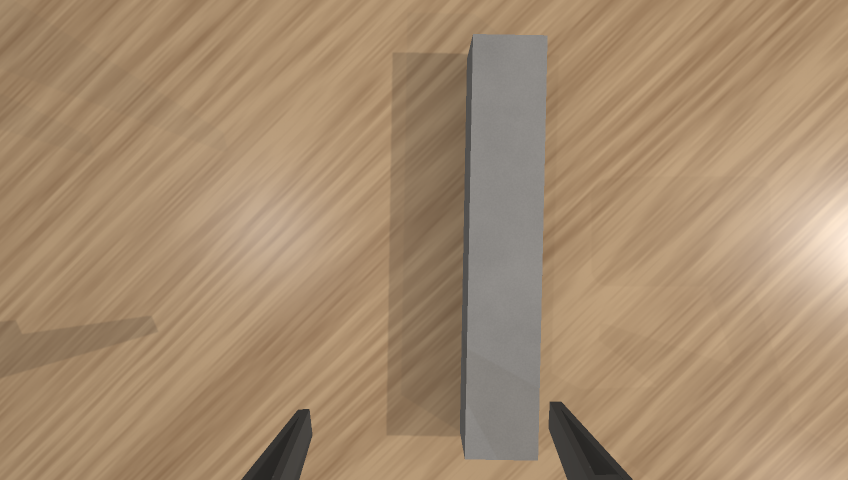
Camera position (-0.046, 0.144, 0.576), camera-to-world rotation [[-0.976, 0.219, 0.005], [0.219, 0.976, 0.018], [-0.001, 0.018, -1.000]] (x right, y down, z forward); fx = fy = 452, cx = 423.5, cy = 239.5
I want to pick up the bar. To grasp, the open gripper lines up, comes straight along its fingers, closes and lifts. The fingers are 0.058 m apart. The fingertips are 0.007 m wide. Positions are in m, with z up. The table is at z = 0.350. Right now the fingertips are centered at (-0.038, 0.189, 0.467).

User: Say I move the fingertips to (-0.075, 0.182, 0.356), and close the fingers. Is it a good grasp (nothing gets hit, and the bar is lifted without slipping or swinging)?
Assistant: Yes.

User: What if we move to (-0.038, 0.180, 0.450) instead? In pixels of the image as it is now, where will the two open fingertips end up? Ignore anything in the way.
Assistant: (319, 366) and (525, 359)

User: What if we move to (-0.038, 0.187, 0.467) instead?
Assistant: (309, 415) and (547, 407)
